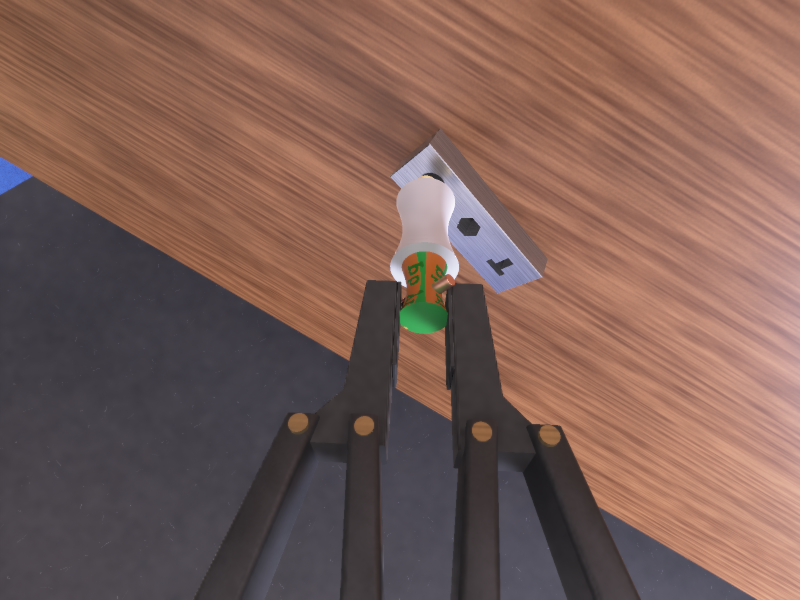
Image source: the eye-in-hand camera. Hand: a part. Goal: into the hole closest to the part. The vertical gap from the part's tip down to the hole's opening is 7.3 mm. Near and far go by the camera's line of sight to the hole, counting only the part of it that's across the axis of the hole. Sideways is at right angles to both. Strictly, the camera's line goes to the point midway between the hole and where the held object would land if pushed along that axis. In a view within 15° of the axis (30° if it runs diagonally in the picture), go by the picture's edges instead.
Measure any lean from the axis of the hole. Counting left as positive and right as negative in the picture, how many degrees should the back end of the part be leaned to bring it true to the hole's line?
18°

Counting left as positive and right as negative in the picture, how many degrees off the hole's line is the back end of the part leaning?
-18°

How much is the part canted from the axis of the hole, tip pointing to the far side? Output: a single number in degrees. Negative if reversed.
9

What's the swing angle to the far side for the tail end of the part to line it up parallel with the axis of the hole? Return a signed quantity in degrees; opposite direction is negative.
9

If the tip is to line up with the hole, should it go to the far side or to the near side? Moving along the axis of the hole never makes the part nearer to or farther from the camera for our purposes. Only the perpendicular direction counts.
far side

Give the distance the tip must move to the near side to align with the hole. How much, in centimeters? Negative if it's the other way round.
-0.40
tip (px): [425, 185]
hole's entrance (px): [431, 185]
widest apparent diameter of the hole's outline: 27 px
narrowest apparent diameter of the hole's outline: 22 px
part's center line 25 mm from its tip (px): [425, 224]
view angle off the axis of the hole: 38 degrees
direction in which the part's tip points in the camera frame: [0.05, -0.76, 0.65]
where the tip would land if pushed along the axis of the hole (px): [432, 176]
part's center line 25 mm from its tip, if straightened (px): [402, 222]
